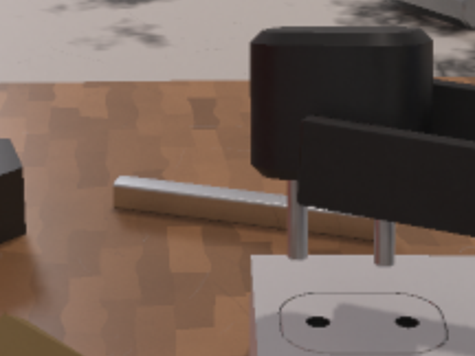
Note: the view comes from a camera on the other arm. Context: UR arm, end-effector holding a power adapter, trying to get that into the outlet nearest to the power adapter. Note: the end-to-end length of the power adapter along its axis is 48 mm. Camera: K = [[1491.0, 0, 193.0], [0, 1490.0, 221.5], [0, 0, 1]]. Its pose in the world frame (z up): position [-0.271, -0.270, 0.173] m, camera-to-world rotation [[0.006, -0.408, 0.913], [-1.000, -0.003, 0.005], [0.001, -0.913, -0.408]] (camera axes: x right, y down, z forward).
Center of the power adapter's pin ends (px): [340, 262]
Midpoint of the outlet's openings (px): [362, 322]
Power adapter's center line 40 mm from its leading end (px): [341, 71]
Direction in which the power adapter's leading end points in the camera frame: [0.02, 0.98, 0.19]
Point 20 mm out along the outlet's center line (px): [367, 236]
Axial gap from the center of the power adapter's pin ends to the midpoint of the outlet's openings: 14 mm
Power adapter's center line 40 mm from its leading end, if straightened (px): [348, 80]
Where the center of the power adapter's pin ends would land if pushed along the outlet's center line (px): [337, 322]

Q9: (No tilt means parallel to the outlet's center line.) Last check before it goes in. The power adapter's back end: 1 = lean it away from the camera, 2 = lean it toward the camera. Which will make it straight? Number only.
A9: 2

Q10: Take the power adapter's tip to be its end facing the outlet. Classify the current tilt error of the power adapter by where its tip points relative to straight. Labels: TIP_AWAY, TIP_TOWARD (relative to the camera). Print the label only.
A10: TIP_TOWARD

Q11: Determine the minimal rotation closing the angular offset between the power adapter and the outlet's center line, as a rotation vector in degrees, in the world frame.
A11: [1, -13, 0]

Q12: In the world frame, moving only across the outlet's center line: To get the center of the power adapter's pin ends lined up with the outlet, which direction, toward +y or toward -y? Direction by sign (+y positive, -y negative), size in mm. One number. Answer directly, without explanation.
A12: -5

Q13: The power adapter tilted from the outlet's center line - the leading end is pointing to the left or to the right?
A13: Right

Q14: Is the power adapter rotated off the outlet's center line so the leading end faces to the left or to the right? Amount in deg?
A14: Right, 3°

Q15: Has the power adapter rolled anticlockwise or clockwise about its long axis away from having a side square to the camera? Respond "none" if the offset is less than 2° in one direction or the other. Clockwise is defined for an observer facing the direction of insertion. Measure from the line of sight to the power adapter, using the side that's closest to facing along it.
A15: Clockwise

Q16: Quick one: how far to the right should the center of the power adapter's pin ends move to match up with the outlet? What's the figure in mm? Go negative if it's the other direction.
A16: 5

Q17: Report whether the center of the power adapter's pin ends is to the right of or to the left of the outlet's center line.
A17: Left

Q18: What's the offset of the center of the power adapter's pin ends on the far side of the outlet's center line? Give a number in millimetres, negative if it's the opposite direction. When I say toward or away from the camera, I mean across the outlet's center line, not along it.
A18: -1

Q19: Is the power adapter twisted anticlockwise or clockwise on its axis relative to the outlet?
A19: Clockwise

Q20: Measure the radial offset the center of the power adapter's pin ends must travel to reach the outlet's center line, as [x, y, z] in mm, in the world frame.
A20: [0.4, -5.3, 0.0]
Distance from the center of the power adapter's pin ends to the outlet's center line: 5 mm
